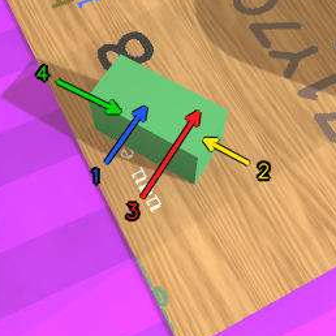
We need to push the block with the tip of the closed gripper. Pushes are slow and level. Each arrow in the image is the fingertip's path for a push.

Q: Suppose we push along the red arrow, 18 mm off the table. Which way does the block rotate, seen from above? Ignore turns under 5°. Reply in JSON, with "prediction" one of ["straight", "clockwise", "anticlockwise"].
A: {"prediction": "anticlockwise"}
